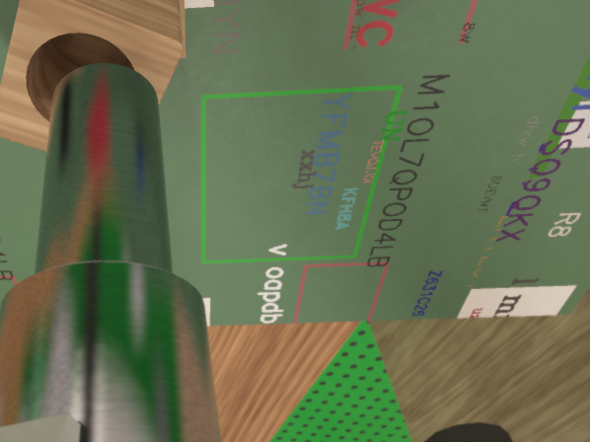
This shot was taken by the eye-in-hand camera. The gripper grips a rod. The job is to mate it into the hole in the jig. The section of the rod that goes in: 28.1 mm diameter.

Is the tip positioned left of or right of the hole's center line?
Right

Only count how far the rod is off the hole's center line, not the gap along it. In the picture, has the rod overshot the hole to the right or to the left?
It has overshot to the right.

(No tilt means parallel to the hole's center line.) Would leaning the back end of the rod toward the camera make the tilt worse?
No

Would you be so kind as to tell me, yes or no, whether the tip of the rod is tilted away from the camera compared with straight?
No

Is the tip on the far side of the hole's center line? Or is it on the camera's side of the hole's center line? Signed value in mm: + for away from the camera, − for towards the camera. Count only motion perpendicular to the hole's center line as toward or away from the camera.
-2.8

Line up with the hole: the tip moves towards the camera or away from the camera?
Away
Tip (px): x=105, y=107
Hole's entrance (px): x=82, y=87
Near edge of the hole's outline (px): x=91, y=34
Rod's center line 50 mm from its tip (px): x=104, y=268
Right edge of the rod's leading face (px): x=157, y=114
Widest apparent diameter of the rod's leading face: 107 px
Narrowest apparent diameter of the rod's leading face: 81 px
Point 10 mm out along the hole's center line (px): x=78, y=104
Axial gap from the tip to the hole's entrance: 12.9 mm
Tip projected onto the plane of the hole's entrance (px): x=109, y=83
